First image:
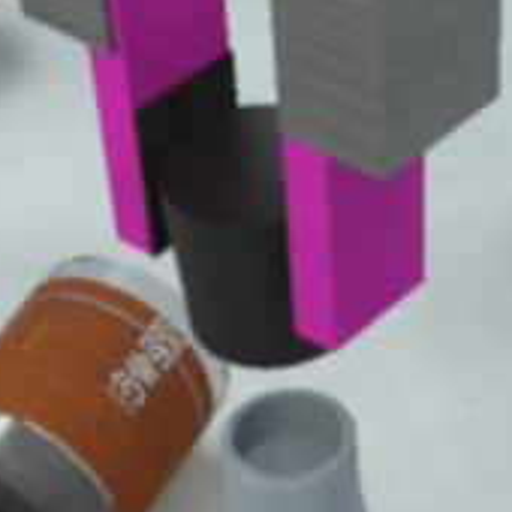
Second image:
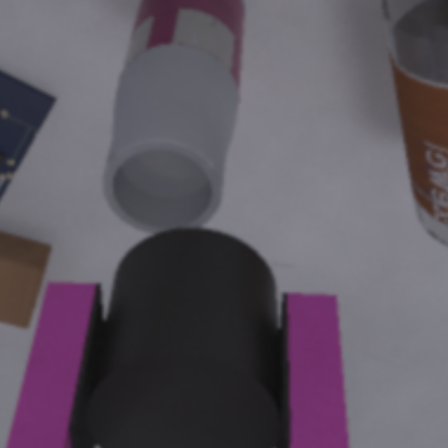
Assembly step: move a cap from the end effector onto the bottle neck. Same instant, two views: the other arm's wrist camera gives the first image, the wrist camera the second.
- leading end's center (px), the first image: (276, 307)
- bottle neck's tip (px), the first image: (288, 434)
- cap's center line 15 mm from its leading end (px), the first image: (264, 231)
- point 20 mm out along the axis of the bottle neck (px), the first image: (278, 337)
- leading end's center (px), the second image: (194, 291)
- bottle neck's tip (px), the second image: (162, 190)
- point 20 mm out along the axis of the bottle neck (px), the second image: (148, 268)
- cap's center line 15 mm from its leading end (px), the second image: (189, 358)
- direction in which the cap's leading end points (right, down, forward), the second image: [0.06, -0.55, 0.84]
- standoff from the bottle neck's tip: 16.9 mm
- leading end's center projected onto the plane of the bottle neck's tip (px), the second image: (202, 225)
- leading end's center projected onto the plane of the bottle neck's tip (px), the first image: (285, 388)

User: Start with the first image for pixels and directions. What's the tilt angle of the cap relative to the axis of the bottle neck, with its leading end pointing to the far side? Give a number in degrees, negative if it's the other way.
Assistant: 1

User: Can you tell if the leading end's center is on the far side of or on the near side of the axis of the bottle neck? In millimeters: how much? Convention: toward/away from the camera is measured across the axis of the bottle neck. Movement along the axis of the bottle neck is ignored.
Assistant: far side, 10.2 mm

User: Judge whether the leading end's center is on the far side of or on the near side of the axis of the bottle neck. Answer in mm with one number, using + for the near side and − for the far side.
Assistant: -10.2

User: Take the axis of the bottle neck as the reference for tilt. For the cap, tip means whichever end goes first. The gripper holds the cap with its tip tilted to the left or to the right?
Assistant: The tip is tilted to the right.

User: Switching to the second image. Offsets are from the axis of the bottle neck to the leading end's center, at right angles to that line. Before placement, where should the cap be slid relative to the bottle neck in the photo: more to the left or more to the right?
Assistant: It should be slid more to the left.

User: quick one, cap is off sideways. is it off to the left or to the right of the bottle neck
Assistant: to the right
